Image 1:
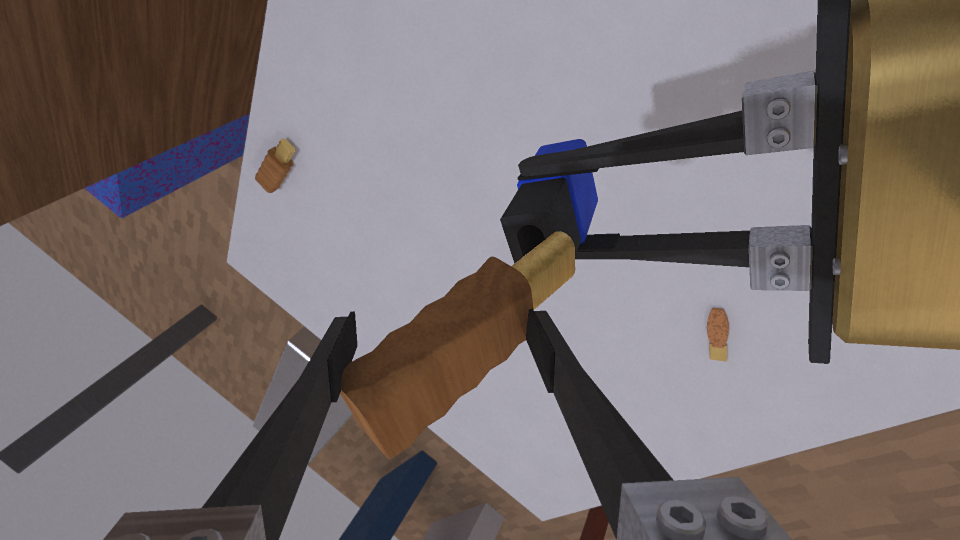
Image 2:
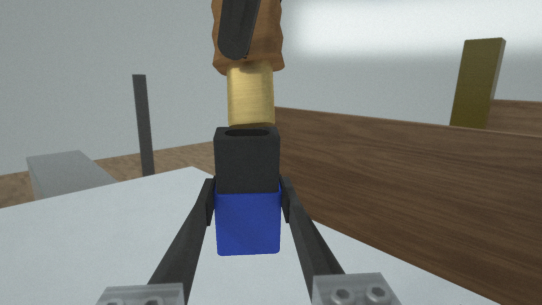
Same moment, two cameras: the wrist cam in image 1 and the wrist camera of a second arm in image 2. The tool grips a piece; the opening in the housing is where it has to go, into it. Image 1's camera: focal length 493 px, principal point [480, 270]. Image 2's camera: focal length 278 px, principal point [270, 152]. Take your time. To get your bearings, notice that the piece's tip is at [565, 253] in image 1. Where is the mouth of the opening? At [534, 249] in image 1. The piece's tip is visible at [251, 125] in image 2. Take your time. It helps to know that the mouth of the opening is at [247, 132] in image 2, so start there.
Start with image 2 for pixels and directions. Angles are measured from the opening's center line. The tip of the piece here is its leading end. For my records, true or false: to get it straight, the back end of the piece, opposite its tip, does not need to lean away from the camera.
True
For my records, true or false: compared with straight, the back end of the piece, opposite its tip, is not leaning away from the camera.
False
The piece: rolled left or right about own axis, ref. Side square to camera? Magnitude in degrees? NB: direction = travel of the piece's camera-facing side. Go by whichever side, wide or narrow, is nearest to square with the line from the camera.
left, 14°
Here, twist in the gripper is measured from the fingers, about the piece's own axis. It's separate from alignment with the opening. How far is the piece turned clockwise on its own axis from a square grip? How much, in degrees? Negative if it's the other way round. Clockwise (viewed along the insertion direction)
-17
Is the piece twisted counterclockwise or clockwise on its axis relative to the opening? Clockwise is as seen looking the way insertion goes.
clockwise
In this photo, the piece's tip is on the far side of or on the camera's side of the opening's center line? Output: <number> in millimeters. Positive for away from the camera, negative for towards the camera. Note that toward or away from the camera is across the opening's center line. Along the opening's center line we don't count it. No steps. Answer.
-12
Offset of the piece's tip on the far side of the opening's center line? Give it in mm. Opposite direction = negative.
-12
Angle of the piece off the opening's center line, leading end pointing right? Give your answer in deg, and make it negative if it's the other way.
1
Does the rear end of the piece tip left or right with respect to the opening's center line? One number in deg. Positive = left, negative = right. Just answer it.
1
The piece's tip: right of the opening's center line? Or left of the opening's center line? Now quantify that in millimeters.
right, 2 mm
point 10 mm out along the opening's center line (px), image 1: [526, 266]
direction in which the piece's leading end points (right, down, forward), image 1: [0.72, -0.55, 0.42]
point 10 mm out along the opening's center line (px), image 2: [246, 109]
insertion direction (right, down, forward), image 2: [-0.02, 0.92, 0.38]
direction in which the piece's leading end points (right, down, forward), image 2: [0.05, 0.99, -0.12]
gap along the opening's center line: 7 mm
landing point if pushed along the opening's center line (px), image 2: [251, 142]
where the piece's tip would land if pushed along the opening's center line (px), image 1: [569, 241]
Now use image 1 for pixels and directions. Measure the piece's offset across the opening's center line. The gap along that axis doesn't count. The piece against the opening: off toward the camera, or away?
toward the camera
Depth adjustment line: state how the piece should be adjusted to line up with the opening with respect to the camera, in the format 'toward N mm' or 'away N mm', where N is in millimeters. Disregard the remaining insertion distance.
away 8 mm
